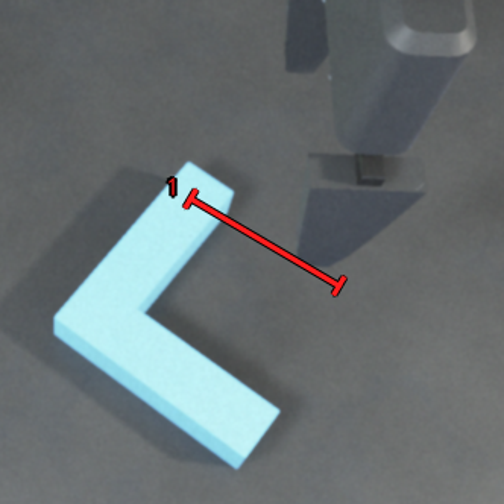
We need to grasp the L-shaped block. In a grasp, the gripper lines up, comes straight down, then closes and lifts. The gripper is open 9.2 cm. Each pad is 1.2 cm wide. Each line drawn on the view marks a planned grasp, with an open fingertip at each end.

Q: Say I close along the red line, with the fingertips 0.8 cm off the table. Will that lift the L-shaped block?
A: No.
